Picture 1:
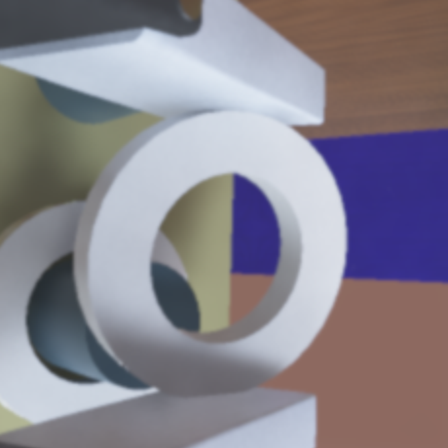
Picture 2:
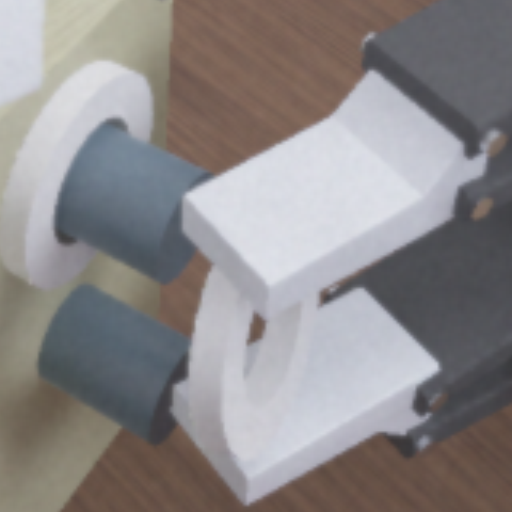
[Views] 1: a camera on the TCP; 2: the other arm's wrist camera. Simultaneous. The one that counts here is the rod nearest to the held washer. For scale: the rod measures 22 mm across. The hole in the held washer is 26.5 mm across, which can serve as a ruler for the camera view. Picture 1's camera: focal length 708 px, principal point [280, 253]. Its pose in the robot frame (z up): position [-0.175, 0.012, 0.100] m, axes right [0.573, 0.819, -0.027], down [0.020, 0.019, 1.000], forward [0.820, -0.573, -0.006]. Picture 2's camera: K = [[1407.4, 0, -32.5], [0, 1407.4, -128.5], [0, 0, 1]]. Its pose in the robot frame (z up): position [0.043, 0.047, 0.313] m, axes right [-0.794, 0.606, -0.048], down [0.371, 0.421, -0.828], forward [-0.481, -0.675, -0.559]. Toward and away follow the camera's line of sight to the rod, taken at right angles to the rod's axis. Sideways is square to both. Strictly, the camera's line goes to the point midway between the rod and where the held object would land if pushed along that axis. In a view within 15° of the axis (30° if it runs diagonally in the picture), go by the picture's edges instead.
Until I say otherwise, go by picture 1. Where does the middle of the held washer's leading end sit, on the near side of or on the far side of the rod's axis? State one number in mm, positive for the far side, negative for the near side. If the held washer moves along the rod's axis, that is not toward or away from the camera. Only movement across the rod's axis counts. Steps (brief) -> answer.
Picture 1: leading end at [211, 252], rod at [146, 325]
Picture 2: leading end at [241, 323], rod at [187, 228]
Let g be the gap along the axis, d the offset away from picture 1's camera, and s the offset downward in picture 1
s ≈ -13.1 mm
In picture 1 it looks 7.7 mm out along the axis: 0.49 g + 0.86 d + 0.09 s = 7.7
In picture 2 it looks 15.6 mm out along the axis: 0.95 g - 0.21 d - 0.22 s = 15.6
Solving: g = 13.9 mm, d = 2.4 mm
=> 2.4
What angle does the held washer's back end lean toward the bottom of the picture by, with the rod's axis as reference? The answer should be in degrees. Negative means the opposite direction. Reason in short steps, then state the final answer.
Leading end at [211, 252]
10 mm back along its center line: [243, 264]
If it were straight, that would be at [249, 252]
The difference has a component of 12.6 px toward the bottom of the picture
At about 6.76 px/mm, that's 12.6 / 6.76 = 1.9 mm
Its back end leans asin(1.9 / 10) = 11° that way, so its leading end points toward the top of the picture
=> 11
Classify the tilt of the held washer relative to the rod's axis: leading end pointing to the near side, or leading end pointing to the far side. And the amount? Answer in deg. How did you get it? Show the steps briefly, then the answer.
If it were straight, the held washer would be seen about 34° from end-on
It's seen about 30° from end-on
Its back end leans 34 - 30 = 4° to the near side, so its leading end points to the far side
=> 4° to the far side
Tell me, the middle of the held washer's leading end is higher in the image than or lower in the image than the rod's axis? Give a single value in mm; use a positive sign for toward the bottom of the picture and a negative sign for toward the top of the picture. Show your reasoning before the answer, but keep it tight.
Leading end at [211, 252], rod at [146, 325]
Gap along the axis ≈ 13.9 mm
Pushed straight on, it lands at [166, 251]
Its miss has a component of 76.3 px toward the top of the picture
Scale that way ≈ 5.82 px/mm
Offset = 76.3 / 5.82 = 13.1 mm
=> -13.1
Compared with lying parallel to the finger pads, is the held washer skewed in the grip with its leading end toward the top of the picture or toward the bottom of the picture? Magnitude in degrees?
10° up
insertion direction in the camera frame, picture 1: [-0.64, -0.01, 0.77]
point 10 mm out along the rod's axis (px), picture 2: [235, 253]
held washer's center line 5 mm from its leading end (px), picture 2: [267, 331]
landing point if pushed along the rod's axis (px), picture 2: [174, 287]
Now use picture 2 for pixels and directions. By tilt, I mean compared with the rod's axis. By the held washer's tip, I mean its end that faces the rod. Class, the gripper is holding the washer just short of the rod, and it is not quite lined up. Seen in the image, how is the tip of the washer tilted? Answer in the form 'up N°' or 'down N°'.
down 10°
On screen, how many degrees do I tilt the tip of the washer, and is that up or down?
10°, up
